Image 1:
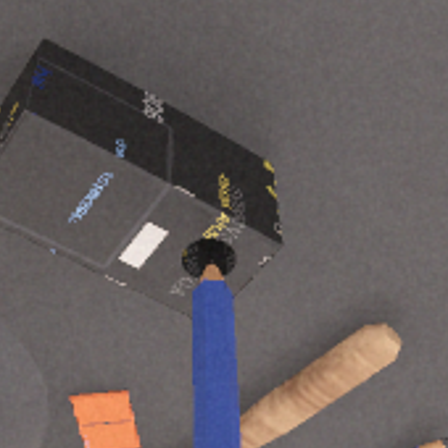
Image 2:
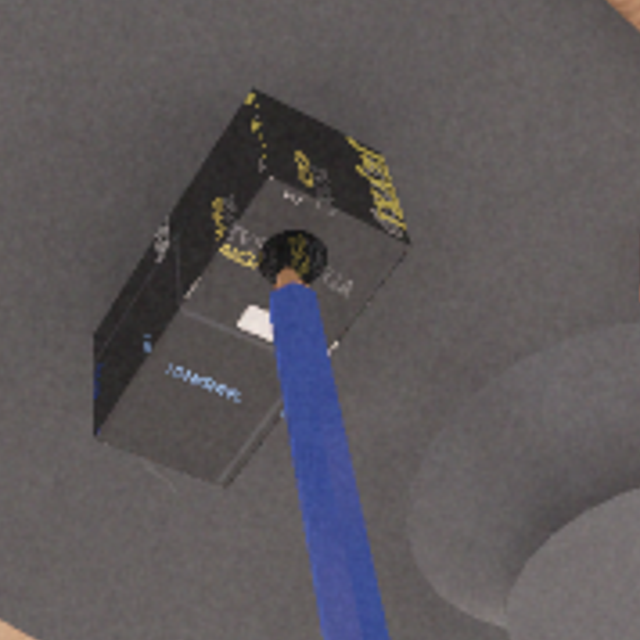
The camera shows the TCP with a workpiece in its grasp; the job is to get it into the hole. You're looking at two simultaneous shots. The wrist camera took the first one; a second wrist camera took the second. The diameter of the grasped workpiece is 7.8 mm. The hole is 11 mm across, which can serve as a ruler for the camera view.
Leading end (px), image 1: (211, 261)
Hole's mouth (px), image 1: (208, 259)
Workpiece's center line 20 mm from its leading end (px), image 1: (213, 328)
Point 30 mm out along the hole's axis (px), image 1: (212, 363)
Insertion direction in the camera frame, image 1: [0.00, -0.78, 0.63]
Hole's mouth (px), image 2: (292, 259)
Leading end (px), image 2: (285, 265)
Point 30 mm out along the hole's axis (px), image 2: (316, 378)
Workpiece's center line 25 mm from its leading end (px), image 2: (303, 365)
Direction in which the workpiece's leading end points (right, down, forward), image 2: [-0.16, -0.66, 0.74]
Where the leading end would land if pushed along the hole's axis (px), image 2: (283, 257)
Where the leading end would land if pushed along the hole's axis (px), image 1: (210, 254)
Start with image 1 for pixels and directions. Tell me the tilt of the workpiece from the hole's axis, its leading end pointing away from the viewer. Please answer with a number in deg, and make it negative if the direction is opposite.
0
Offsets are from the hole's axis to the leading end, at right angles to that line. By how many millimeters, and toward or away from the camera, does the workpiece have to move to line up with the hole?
1.4 mm away from the camera.
